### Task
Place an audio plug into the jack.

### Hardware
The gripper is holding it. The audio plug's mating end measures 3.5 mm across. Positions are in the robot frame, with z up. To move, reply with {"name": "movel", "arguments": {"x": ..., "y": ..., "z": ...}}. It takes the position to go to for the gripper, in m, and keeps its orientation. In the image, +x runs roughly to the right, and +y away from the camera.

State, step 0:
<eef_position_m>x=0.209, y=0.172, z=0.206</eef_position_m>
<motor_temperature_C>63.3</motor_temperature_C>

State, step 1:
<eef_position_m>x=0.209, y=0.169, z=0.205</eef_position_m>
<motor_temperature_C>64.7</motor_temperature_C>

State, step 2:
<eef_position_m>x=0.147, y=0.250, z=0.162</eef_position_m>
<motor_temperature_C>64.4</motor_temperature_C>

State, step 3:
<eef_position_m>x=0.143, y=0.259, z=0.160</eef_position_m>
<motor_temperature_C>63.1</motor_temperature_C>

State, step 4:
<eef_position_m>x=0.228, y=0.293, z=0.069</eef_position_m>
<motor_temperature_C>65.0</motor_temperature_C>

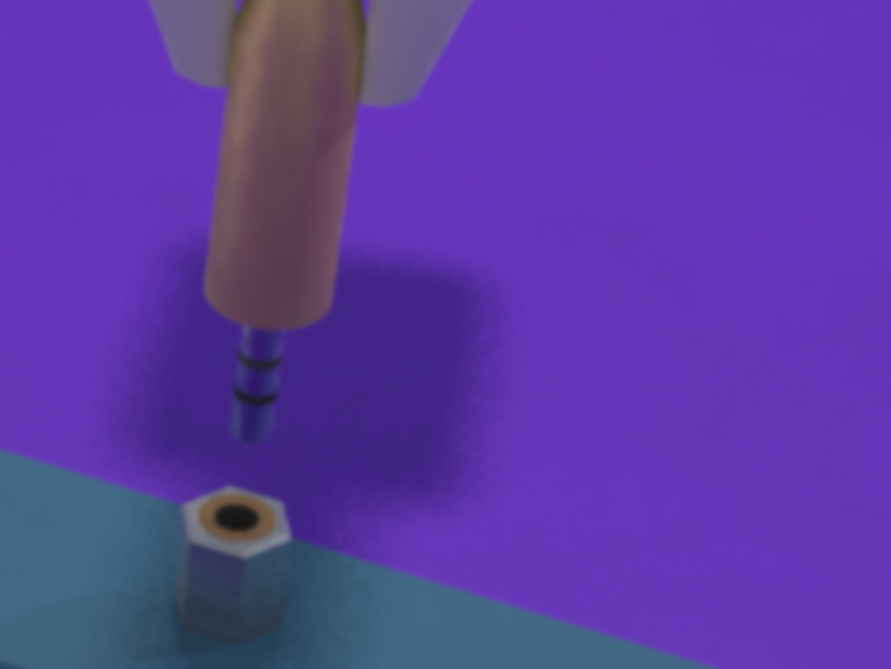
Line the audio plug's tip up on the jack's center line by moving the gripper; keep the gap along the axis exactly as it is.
{"name": "movel", "arguments": {"x": 0.227, "y": 0.293, "z": 0.069}}

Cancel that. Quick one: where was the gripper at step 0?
x=0.209, y=0.172, z=0.206
